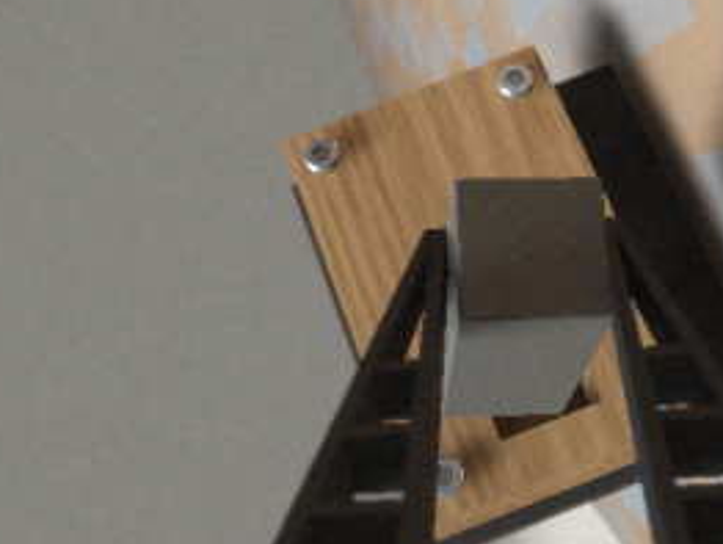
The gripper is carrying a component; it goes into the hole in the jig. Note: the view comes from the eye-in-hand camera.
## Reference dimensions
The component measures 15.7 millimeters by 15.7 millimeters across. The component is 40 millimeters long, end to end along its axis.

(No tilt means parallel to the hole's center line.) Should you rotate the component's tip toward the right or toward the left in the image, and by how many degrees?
Toward the right, 7.5°

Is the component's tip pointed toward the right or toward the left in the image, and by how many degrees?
Toward the left, 7.5°

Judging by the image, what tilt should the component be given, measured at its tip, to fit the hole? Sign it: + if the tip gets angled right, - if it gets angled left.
7.5°

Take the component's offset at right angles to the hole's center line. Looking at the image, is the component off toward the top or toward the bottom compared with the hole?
It's off toward the bottom of the image.

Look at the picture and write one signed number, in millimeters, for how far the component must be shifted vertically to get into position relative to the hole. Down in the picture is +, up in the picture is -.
-1.9 mm

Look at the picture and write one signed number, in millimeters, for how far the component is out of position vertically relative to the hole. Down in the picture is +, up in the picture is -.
+1.9 mm

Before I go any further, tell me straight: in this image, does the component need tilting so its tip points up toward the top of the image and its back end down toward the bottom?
Yes

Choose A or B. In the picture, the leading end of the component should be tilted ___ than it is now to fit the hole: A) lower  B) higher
B

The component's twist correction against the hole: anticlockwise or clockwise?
The twist correction is anticlockwise.

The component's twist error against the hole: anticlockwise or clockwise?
The twist error is clockwise.

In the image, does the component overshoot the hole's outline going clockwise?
Yes.

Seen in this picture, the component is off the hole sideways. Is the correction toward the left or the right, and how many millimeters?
Toward the right, 4.1 mm
